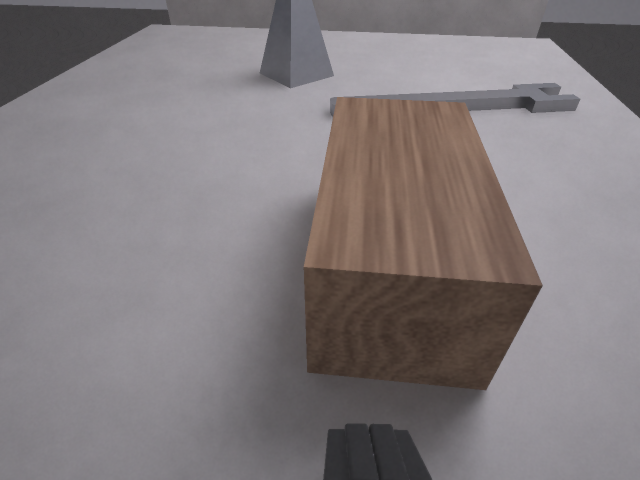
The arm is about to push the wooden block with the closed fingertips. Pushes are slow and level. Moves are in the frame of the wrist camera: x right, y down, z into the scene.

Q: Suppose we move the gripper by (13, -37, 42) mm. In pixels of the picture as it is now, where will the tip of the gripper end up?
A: (392, 270)

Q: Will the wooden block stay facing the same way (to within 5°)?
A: Yes.
